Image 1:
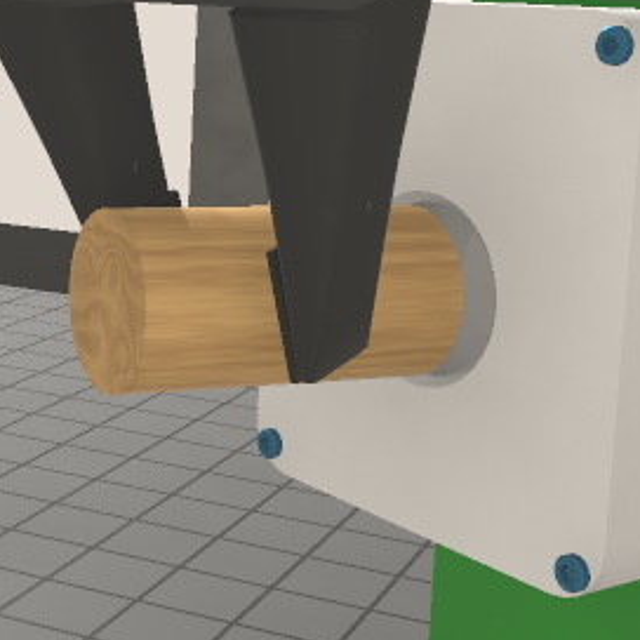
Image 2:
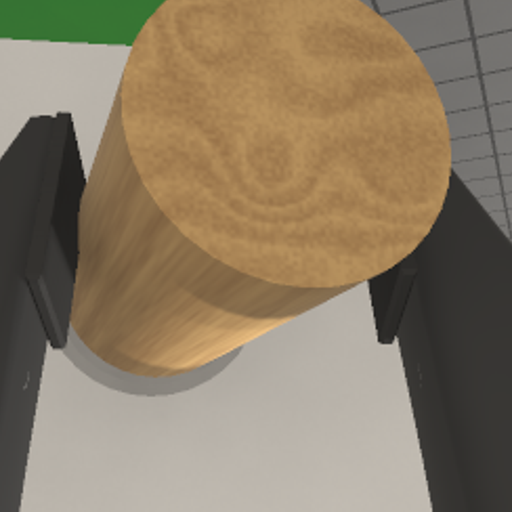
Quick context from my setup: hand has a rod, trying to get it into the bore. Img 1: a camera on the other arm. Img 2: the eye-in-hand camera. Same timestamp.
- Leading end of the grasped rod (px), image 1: (410, 290)
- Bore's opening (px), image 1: (421, 289)
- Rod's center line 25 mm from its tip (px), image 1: (292, 294)
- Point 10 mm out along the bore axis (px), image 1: (381, 293)
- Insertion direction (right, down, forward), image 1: [0.84, -0.04, 0.54]
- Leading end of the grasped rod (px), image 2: (156, 277)
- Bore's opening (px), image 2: (153, 281)
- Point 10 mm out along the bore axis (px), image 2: (156, 264)
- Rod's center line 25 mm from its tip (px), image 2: (194, 233)
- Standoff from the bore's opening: 2 mm
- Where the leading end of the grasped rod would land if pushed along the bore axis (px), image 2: (156, 281)
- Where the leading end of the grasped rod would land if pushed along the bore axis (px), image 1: (420, 289)

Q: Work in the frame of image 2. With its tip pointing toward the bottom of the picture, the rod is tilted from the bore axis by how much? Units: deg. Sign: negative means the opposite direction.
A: -1

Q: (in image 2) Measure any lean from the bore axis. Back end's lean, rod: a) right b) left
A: a

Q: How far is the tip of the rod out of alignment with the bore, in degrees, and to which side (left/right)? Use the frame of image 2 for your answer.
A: 9 degrees, left
